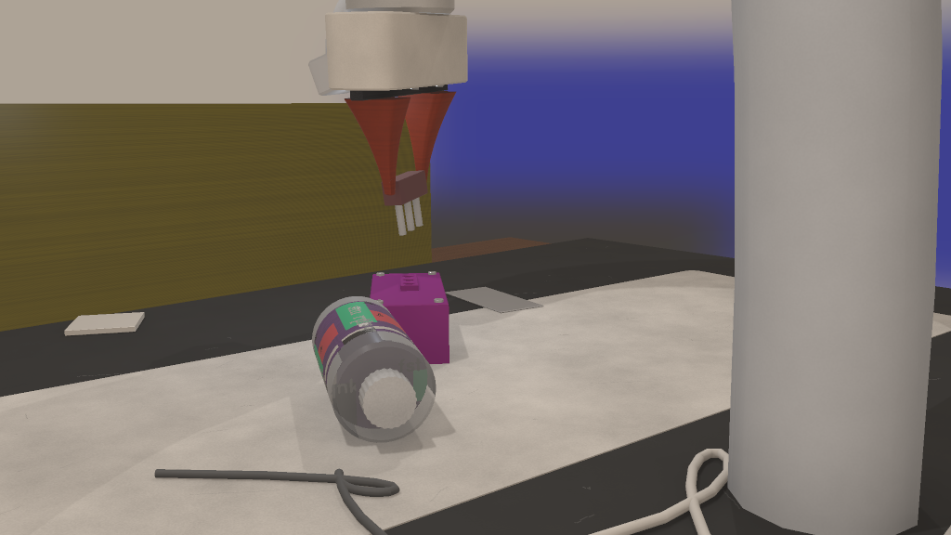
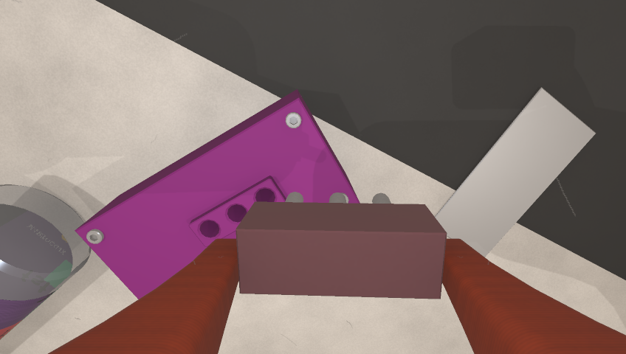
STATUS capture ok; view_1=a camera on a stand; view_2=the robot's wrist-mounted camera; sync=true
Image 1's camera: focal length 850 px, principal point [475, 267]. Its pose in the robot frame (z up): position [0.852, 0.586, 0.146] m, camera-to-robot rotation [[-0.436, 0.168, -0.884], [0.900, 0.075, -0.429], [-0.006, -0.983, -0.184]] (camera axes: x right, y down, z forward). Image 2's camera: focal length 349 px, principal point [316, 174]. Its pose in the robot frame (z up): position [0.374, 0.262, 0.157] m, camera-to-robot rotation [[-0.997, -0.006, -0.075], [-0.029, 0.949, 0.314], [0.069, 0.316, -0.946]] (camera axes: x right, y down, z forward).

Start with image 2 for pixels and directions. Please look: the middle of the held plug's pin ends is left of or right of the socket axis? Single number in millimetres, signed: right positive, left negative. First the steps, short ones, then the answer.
Leading end at [337, 200], socket at [236, 214]
Gap along the axis ≈ 26.6 mm
Pushed straight in, it lands at [328, 171]
Its miss has a component of 88.1 px right
Scale that way ≈ 2.81 px/mm
Offset = 88.1 / 2.81 = 31.4 mm
Final answer: +31.4

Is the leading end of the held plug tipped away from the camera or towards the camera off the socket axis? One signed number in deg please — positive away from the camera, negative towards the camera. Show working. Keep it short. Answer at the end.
Leading end at [337, 200]
30 mm back along its center line: [338, 248]
If it were straight, that would be at [356, 258]
The difference has a component of 8.4 px towards the camera
At about 4.44 px/mm, that's 8.4 / 4.44 = 1.9 mm
Its rear end leans asin(1.9 / 30) = 4° that way, so its leading end points away from the camera
Final answer: +4

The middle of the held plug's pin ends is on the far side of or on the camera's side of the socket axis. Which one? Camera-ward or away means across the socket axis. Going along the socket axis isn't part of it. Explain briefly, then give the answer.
Image 2: leading end at [337, 200], socket at [236, 214]
Image 1: leading end at [411, 230], socket at [408, 279]
Let g be the gap along the axis, d the offset away from image 2's camera, and s the offset to the right in image 2
s ≈ 31.4 mm
In image 2 it looks -12.0 mm out along the axis: 0.44 g + 0.86 d - 0.25 s = -12.0
In image 1 it looks 33.2 mm out along the axis: 0.98 g - 0.11 d + 0.16 s = 33.2
Solving: g = 26.7 mm, d = -18.5 mm
Final answer: camera's side

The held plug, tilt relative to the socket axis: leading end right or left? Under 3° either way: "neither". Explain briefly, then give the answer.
Leading end at [337, 200]
30 mm back along its center line: [338, 248]
If it were straight, that would be at [356, 258]
The difference has a component of 18.6 px left
At about 4.94 px/mm, that's 18.6 / 4.94 = 3.8 mm
Its rear end leans asin(3.8 / 30) = 7° that way, so its leading end points right
Final answer: right

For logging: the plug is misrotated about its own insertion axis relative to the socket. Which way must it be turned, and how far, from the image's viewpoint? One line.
counterclockwise 30 degrees

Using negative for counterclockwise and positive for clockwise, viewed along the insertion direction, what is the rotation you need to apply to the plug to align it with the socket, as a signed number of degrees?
-30°
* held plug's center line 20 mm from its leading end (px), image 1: [407, 200]
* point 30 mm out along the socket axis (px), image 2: [221, 259]
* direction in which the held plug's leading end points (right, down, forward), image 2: [0.05, -0.24, 0.97]
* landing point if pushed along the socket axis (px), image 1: [412, 268]
